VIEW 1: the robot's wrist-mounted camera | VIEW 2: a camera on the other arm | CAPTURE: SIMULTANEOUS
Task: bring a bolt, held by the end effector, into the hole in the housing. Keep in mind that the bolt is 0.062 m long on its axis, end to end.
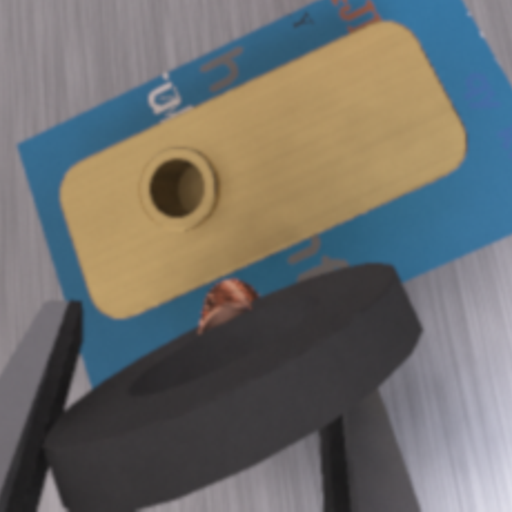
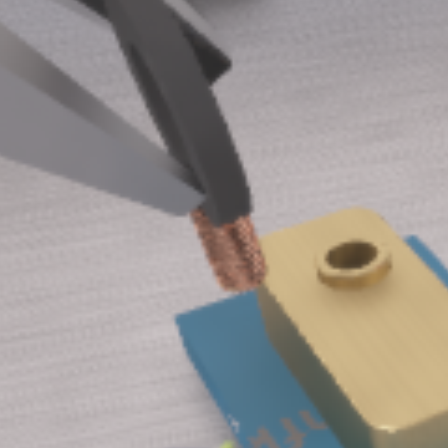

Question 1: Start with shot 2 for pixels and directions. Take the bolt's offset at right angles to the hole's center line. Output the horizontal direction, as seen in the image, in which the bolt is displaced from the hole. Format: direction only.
left

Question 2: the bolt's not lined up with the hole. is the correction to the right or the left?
to the right

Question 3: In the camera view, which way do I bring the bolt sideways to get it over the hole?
To the right

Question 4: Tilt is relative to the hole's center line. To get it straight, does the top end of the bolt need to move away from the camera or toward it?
Away

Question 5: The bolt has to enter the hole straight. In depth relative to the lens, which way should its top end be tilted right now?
Away from the lens

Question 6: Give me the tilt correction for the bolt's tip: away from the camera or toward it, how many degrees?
Toward the camera, 12°

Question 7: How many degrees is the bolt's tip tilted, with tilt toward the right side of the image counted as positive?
3°

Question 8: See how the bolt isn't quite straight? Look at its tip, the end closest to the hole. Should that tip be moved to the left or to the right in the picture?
Left

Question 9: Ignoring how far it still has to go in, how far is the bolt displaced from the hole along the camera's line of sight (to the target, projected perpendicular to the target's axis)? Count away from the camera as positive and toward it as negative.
-8.2 mm
